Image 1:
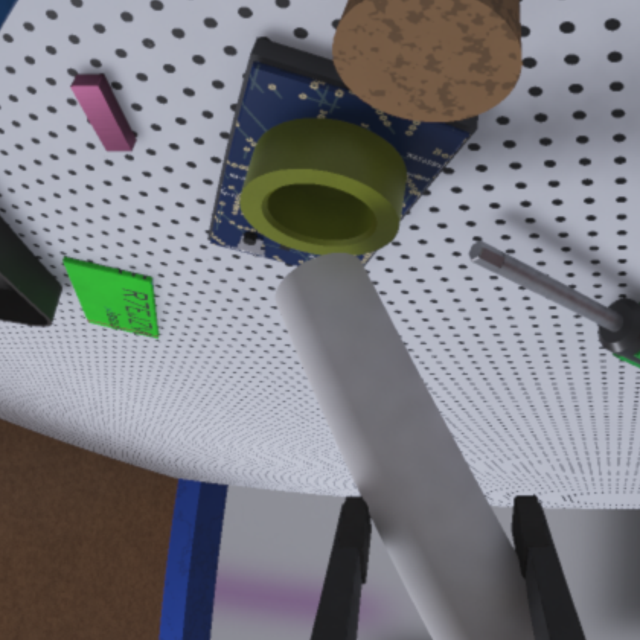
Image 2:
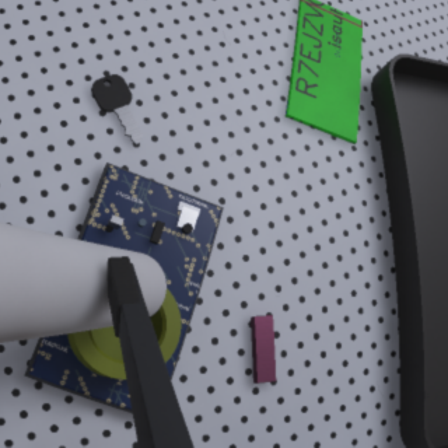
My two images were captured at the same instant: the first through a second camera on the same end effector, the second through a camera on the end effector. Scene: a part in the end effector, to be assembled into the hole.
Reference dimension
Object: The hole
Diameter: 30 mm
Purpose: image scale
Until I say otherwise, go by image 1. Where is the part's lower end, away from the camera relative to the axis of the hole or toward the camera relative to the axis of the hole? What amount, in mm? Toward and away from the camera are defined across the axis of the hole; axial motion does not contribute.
Away, 13 mm
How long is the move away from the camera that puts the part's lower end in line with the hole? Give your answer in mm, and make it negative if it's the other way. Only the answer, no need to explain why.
-13
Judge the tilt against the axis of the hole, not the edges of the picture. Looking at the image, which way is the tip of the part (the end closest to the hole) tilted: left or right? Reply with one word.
left
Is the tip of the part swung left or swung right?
It's swung left.
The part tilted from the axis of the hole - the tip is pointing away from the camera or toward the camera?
Away
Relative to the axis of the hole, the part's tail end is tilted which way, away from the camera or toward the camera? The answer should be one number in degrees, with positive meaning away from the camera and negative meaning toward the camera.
-14
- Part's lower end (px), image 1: (319, 284)
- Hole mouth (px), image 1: (318, 217)
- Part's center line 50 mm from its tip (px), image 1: (393, 438)
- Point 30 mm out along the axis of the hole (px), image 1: (298, 317)
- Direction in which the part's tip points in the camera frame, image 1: [-0.46, -0.81, 0.37]
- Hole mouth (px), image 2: (127, 324)
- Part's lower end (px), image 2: (132, 287)
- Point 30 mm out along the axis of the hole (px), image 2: (147, 318)
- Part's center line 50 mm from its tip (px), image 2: (82, 286)
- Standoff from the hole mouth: 14 mm
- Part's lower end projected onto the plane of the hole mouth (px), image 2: (123, 291)
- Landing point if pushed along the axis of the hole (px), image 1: (328, 241)
